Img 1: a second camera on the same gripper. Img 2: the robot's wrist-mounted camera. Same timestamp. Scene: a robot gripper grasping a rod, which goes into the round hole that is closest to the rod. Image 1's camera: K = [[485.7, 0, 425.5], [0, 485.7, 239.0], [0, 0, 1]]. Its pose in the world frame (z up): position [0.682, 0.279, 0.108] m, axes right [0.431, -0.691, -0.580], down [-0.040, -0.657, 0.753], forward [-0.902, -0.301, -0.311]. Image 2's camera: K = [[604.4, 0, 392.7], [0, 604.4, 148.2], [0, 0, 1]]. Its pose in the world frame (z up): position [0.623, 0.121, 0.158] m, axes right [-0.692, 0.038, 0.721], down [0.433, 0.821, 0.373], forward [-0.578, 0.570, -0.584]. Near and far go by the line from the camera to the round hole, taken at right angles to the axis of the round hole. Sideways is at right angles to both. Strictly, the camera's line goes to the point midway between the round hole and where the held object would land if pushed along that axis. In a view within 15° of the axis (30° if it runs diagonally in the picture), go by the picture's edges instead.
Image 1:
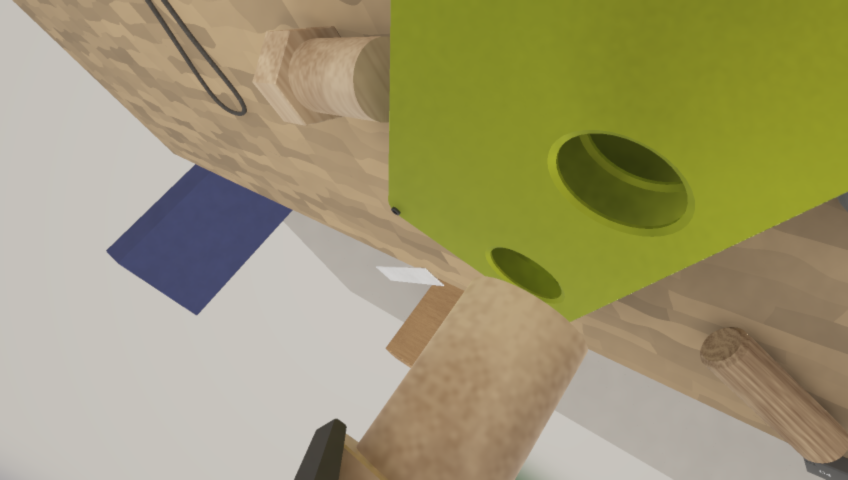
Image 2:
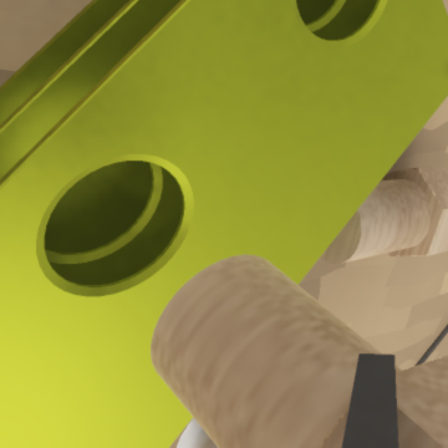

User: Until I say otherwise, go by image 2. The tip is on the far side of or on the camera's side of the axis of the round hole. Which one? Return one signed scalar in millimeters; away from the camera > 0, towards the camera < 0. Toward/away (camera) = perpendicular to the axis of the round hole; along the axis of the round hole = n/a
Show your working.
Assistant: Image 2: tip at (220, 319), round hole at (122, 226)
Image 1: tip at (526, 317), round hole at (615, 187)
Let g be the gap along the axis, d the offset away from image 2's camera, and s the offset downward in image 2
s ≈ -0.4 mm
In image 2 it looks 27.0 mm out along the axis: 0.63 g + 0.78 d = 27.0
In image 1 it looks 34.4 mm out along the axis: 0.82 g - 0.16 d - 0.55 s = 34.4
Solving: g = 41.8 mm, d = 0.8 mm
Answer: 0.8
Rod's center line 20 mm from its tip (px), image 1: (478, 392)
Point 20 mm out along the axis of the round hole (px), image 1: (576, 246)
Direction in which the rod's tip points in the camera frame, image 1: [0.58, -0.75, 0.32]
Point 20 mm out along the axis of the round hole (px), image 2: (163, 266)
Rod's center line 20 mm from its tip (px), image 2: (280, 378)
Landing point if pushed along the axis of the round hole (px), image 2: (125, 227)
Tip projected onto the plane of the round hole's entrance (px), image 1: (611, 185)
